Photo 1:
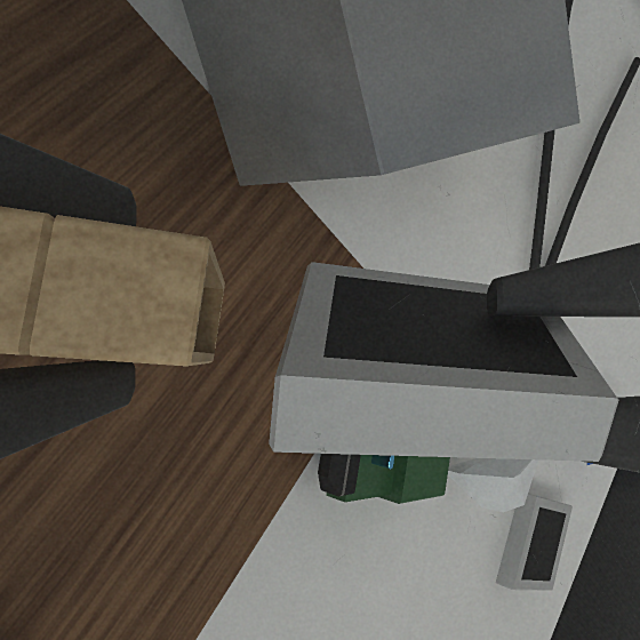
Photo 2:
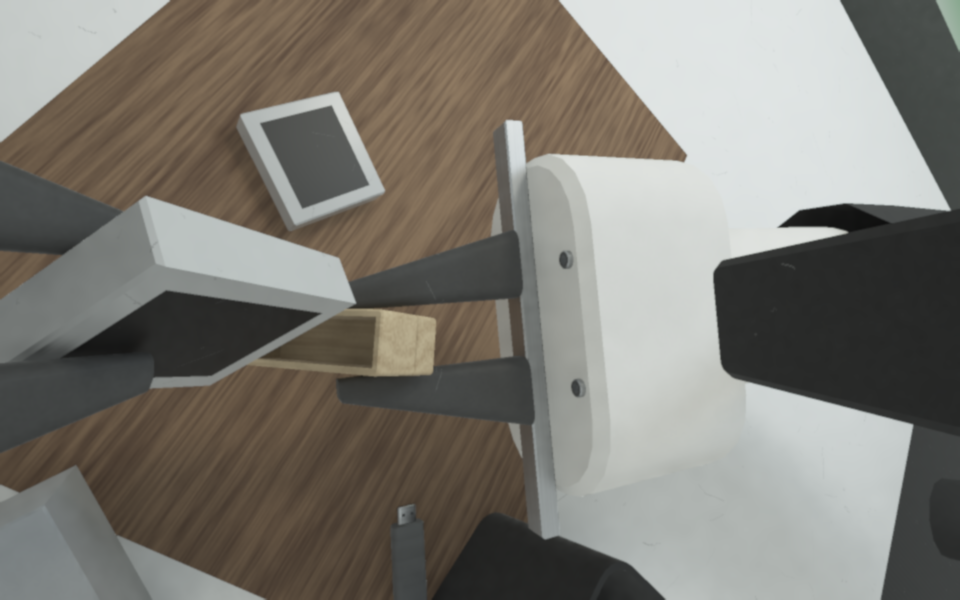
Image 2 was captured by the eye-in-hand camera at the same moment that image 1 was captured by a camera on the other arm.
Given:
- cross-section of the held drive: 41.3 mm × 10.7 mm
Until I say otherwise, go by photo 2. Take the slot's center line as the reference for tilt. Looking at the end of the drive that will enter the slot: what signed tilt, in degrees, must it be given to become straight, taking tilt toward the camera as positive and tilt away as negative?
7°
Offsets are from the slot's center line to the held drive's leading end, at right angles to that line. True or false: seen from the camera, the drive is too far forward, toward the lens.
True
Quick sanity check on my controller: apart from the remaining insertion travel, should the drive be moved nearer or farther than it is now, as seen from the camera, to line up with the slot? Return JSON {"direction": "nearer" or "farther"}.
{"direction": "farther"}
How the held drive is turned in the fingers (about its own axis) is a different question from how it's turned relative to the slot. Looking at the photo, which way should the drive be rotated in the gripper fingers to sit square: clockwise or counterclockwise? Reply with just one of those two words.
clockwise
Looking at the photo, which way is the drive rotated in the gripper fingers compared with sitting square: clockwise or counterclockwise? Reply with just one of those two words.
counterclockwise
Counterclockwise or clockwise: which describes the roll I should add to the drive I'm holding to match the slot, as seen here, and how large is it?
Clockwise, 28°.
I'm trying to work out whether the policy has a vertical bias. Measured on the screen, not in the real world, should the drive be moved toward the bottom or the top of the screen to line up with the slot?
Bottom
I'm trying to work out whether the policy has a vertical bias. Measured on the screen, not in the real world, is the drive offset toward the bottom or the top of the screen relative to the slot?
Top
